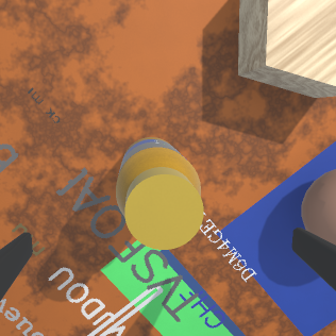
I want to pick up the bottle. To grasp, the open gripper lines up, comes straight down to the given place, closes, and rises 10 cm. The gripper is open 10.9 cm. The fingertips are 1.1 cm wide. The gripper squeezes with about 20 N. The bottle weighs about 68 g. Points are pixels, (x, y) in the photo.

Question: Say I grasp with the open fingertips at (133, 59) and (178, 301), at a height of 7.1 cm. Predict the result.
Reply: It's held firmly, and lifts cleanly.
